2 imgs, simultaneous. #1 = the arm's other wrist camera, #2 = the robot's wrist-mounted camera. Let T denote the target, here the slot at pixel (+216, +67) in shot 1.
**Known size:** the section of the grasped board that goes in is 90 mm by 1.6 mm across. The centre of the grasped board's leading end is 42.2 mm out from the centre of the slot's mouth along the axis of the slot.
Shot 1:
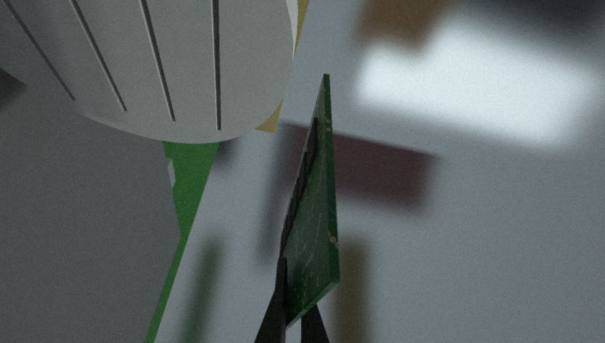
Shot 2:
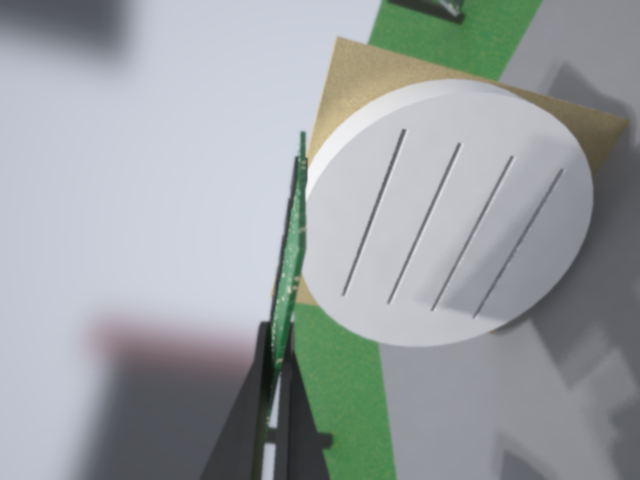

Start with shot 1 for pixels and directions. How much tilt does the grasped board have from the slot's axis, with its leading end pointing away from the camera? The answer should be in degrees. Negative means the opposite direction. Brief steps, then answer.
If it were straight, the grasped board would be seen about 60° from end-on
It's seen about 53° from end-on
Its tail end leans 60 - 53 = 7° nearer to the camera, so its leading end points further from the camera
So: 7
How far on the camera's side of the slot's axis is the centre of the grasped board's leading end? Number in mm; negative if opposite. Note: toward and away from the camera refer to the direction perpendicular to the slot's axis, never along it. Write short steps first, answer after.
Shot 1: leading end at (298, 172), slot at (216, 67)
Shot 2: leading end at (283, 247), slot at (370, 222)
Let g be the gap along the axis, d the offset away from shot 1's camera, and s the offset to the right in shot 1
s ≈ 41.9 mm
In shot 1 it looks 23.7 mm out along the axis: 0.68 g + 0.71 d - 0.17 s = 23.7
In shot 2 it looks -1.1 mm out along the axis: 0.52 g - 0.69 d - 0.5 s = -1.1
Solving: g = 42.2 mm, d = 3.0 mm
So: -3.0
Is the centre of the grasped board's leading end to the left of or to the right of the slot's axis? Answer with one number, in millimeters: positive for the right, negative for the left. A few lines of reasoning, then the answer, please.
Leading end at (298, 172), slot at (216, 67)
Gap along the axis ≈ 42.2 mm
Pushed straight in, it lands at (305, 97)
Its miss has a component of 92.4 px to the right
Scale that way ≈ 2.2 px/mm
Offset = 92.4 / 2.2 = 42.0 mm
So: 42.0
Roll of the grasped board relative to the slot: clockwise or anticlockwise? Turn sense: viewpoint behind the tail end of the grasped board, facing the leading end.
anticlockwise
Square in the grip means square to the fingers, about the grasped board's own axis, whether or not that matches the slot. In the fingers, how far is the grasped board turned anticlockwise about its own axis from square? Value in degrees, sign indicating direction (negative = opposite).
-10
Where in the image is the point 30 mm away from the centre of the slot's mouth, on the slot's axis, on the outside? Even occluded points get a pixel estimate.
(198, 119)
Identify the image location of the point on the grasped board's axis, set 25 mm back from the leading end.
(296, 229)
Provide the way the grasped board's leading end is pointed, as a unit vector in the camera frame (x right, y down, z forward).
[0.03, -0.79, 0.61]
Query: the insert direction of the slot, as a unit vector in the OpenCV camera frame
[0.06, -0.86, 0.51]
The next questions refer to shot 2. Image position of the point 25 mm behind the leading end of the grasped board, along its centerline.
(280, 299)
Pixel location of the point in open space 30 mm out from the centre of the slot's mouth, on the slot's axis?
(382, 259)
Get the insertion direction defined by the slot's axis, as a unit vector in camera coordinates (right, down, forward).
[-0.06, -0.53, 0.85]
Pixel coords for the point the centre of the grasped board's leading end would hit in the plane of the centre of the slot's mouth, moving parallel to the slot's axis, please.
(285, 195)
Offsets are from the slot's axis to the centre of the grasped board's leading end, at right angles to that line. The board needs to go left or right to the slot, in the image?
Right
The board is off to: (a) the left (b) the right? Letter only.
a
